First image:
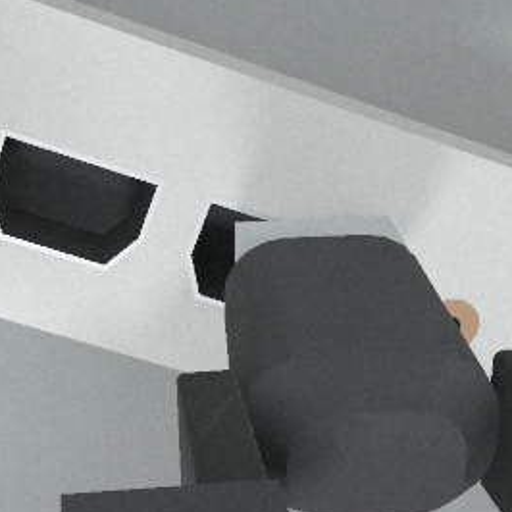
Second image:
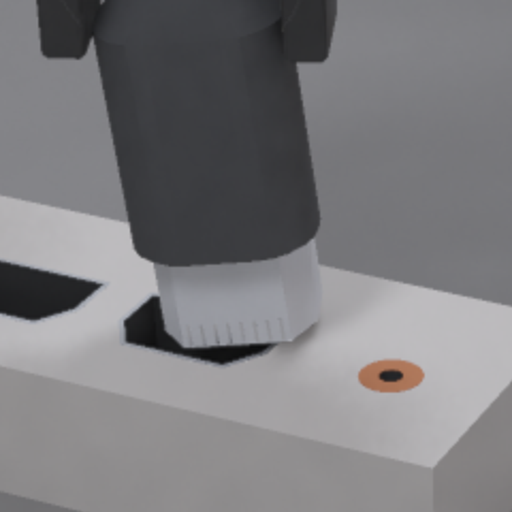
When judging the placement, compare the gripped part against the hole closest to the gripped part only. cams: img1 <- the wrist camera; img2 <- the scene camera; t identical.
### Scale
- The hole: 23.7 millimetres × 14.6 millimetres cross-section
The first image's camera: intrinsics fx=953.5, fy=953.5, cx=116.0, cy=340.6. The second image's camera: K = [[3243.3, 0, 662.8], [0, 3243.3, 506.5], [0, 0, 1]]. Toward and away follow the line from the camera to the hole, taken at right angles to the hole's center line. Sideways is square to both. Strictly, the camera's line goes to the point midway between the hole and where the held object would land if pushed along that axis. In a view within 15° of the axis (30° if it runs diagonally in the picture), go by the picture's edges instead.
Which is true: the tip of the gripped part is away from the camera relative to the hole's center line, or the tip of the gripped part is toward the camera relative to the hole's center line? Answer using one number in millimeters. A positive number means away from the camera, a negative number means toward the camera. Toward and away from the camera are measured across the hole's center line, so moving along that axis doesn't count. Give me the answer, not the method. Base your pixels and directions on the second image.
+0.1
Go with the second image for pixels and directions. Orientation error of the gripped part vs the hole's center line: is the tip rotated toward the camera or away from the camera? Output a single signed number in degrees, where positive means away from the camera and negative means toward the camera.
+1
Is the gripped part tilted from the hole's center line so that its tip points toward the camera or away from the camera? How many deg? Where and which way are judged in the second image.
1 deg away
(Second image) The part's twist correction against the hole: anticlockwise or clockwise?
The twist correction is clockwise.
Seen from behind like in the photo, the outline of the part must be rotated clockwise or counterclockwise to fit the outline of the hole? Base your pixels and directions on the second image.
clockwise
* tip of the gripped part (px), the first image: x=309, y=261
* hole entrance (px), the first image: x=265, y=268
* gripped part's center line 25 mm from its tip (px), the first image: x=332, y=330
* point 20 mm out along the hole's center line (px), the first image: x=290, y=318
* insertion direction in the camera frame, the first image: [-0.03, -0.41, 0.91]
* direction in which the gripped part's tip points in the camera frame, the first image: [0.06, -0.44, 0.90]
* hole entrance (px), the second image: x=197, y=332
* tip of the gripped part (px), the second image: x=243, y=321
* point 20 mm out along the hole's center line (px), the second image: x=189, y=213
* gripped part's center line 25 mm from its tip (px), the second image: x=217, y=174
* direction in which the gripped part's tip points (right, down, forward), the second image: [0.08, 0.83, 0.55]
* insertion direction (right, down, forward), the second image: [-0.02, 0.84, 0.54]
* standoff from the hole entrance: 1.3 mm
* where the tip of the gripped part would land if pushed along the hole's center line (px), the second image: x=243, y=329
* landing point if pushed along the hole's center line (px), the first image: x=308, y=258
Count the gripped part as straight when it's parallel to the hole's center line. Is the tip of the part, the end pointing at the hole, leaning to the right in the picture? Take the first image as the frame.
Yes
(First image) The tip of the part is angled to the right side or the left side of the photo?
It is angled to the right side.
